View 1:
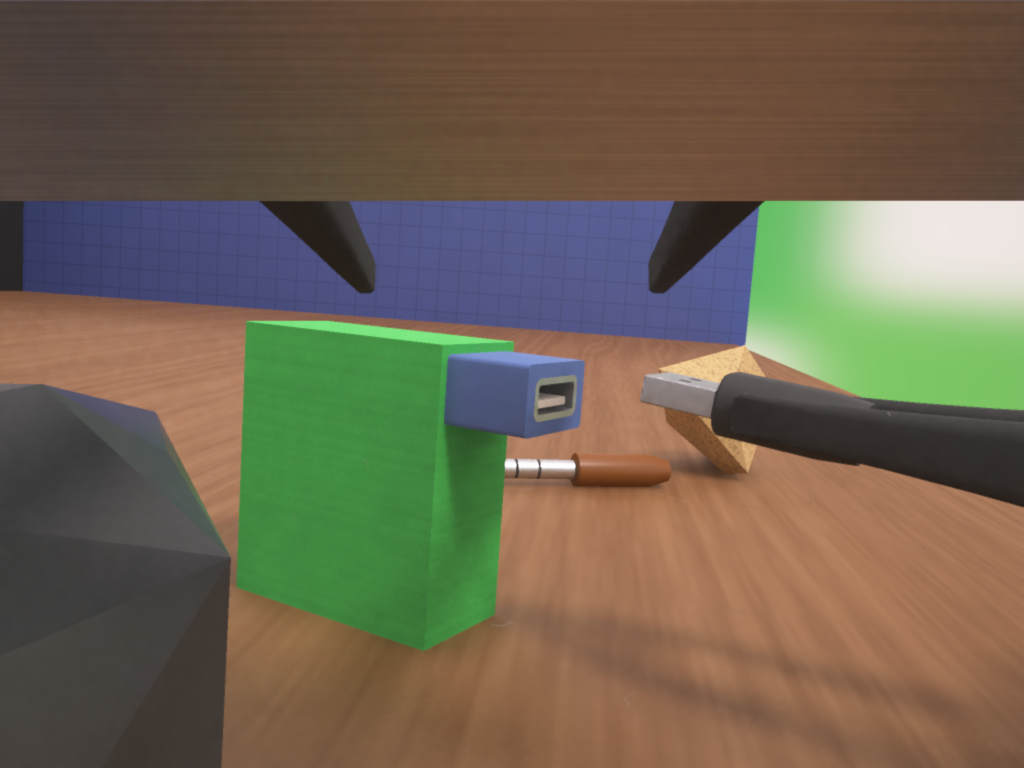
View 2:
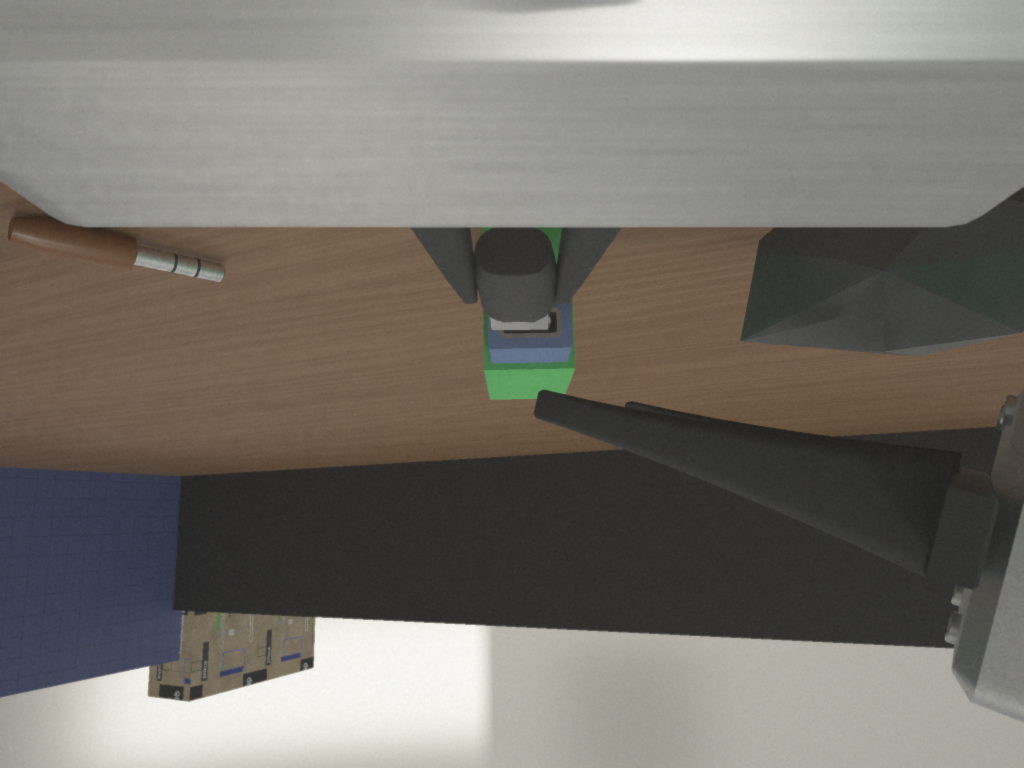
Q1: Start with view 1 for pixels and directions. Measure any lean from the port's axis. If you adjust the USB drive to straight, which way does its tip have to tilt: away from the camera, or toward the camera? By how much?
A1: Away from the camera, 3 degrees
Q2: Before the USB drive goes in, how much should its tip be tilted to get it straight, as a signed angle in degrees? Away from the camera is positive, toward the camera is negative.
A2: +3°
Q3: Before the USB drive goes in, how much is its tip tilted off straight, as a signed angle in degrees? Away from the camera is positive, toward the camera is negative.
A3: -3°
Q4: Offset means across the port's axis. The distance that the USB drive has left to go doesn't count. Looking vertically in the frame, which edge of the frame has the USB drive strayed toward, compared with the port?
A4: The top edge
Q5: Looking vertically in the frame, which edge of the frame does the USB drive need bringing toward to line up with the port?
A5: The bottom edge
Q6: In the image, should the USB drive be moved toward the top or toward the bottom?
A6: Bottom
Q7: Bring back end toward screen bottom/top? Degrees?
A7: Toward screen top, 5°
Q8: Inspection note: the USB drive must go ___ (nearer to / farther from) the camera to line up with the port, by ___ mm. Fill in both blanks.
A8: Nearer to, 2 mm
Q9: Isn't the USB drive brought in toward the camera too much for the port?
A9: No
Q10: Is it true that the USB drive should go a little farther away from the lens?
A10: No
